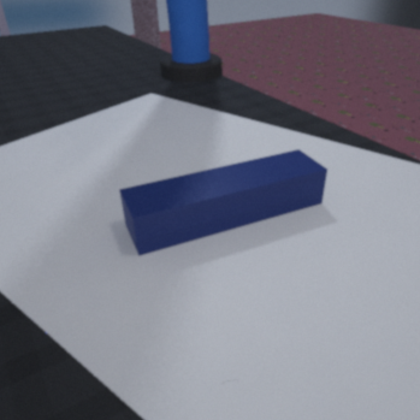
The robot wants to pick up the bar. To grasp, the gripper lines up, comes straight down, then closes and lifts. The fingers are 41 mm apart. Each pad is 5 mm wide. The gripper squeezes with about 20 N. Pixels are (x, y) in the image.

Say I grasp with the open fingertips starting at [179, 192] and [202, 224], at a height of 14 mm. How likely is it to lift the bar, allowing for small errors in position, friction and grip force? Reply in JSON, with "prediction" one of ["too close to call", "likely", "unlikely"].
{"prediction": "likely"}
